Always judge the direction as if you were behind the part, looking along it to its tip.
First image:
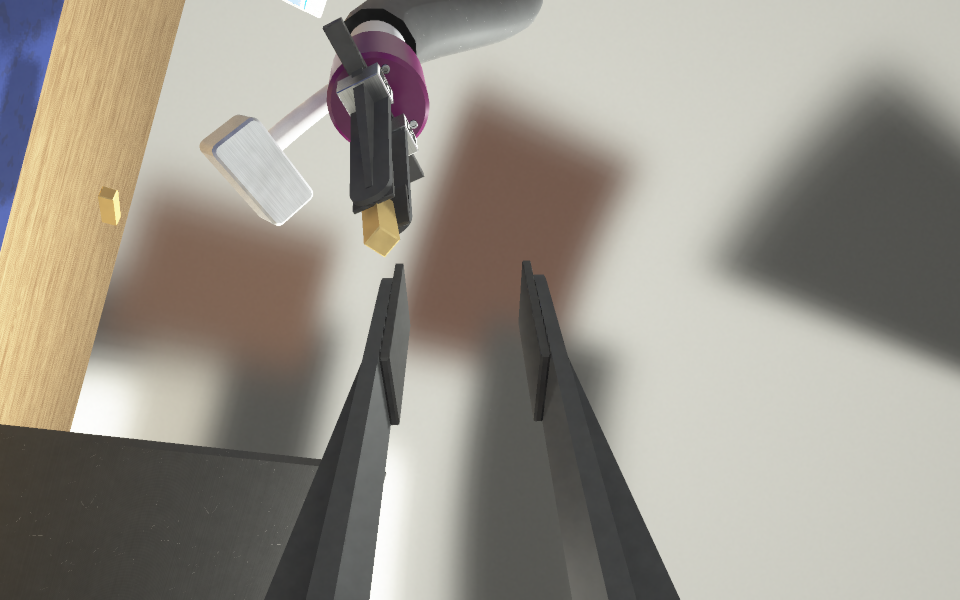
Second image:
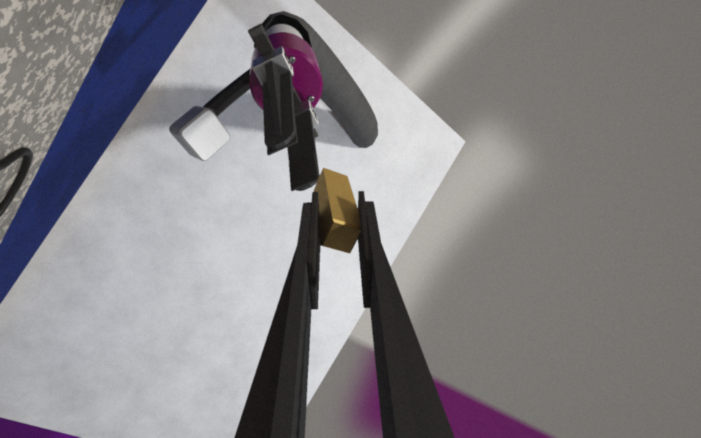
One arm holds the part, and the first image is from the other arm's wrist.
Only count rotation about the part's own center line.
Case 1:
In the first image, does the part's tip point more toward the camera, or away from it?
toward
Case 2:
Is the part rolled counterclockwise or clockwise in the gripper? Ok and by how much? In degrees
24 degrees clockwise
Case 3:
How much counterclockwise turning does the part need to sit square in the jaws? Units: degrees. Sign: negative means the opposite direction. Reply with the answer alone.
24
